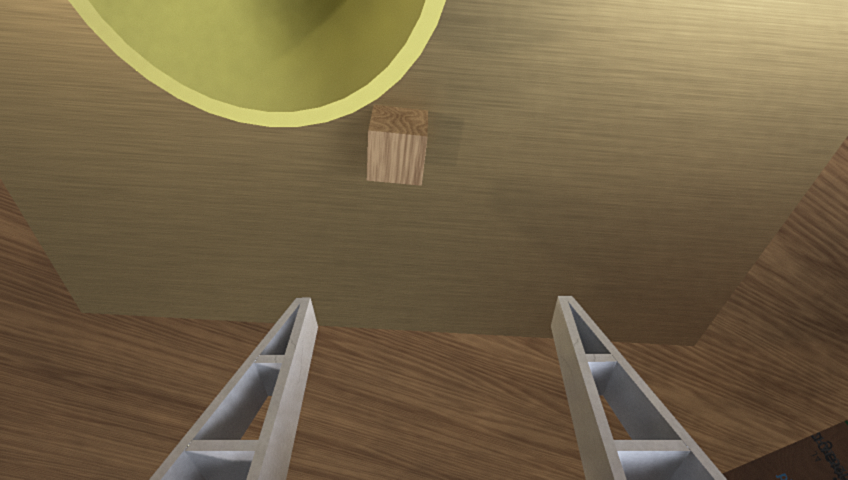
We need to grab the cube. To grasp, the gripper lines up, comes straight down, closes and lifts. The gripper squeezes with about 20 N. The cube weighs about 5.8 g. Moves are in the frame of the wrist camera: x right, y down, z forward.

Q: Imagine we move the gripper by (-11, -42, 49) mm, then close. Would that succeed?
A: No

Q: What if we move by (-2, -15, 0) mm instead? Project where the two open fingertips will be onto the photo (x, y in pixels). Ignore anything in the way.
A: (307, 257) and (547, 255)

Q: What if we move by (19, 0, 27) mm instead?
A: (390, 300) and (588, 298)

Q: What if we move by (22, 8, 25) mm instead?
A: (400, 325) and (602, 324)

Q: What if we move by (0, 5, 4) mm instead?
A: (317, 329) and (549, 328)

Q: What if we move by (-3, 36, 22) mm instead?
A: (321, 413) and (526, 413)

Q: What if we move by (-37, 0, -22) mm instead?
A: (132, 327) and (418, 325)

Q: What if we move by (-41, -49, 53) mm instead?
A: (241, 165) and (410, 163)

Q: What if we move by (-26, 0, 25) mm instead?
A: (252, 301) and (453, 300)
